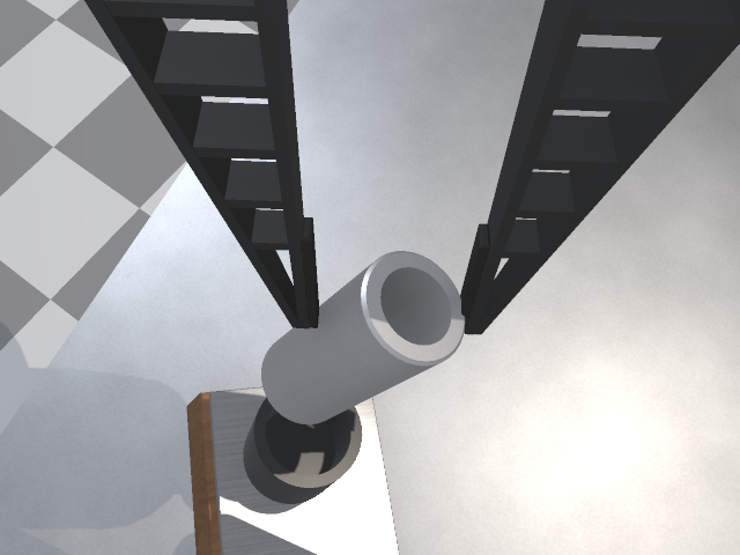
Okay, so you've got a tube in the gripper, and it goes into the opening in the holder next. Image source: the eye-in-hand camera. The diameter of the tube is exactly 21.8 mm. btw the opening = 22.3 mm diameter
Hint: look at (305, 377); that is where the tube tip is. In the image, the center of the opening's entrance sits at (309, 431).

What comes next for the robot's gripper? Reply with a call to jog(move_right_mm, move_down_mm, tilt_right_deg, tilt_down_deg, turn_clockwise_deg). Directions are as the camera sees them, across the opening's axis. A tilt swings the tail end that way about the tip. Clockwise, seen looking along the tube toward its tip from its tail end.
jog(5.1, 7.2, -14, 0, 0)
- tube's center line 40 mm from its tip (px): (390, 322)
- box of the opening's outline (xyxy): [265, 389, 351, 475]
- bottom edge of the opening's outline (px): (307, 475)
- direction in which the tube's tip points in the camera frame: [-0.47, 0.37, 0.80]
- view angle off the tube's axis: 28°
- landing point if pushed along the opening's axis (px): (290, 402)
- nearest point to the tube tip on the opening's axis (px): (325, 409)
